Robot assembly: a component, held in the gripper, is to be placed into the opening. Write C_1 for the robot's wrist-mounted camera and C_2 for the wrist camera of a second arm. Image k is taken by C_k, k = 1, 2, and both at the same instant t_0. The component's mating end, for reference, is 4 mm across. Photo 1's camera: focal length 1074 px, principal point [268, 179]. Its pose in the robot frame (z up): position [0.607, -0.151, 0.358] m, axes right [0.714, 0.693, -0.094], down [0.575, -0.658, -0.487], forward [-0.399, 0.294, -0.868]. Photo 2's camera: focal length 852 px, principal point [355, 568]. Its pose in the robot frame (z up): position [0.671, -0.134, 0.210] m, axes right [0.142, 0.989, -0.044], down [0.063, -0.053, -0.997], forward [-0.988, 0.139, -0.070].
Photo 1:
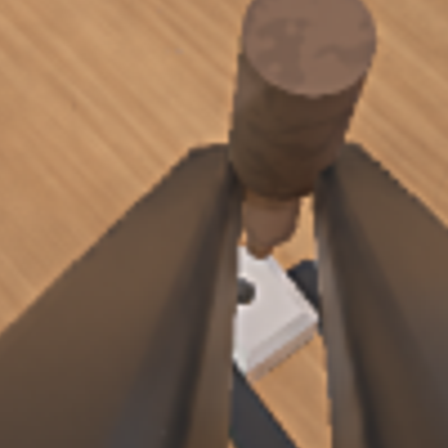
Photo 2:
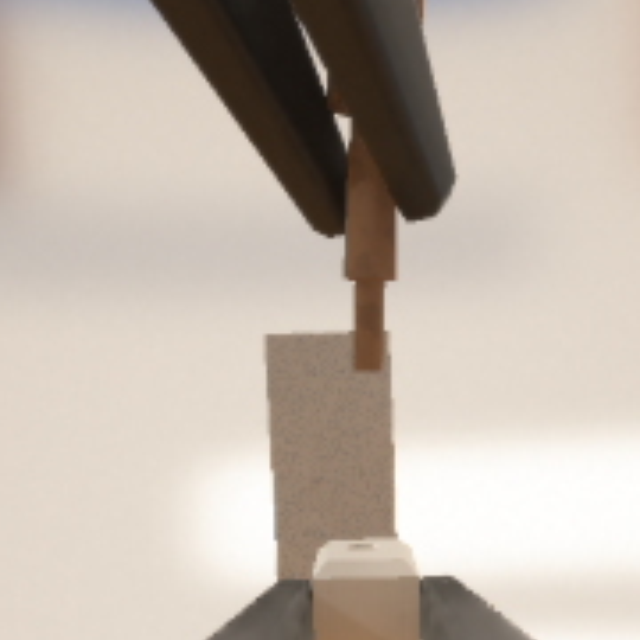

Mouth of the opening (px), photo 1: [241, 290]
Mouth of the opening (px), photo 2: [362, 545]
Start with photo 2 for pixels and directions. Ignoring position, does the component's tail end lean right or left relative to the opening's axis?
Right
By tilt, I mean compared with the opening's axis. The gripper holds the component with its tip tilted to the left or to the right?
The tip is tilted to the left.
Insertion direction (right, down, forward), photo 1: [-0.03, 0.37, 0.93]
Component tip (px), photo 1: [259, 245]
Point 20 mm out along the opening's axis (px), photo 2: [358, 407]
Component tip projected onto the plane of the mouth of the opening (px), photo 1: [256, 295]
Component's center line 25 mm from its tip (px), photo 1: [276, 175]
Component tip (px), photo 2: [368, 371]
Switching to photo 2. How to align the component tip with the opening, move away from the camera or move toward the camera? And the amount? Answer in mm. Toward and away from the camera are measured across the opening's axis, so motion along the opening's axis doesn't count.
2.0 mm away
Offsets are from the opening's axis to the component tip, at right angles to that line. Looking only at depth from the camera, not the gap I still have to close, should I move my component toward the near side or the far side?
Toward the far side.
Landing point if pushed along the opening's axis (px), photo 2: [372, 548]
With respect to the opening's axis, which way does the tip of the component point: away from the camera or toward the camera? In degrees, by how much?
1° away
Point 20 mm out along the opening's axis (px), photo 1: [241, 251]
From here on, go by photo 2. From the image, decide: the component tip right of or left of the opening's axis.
Right
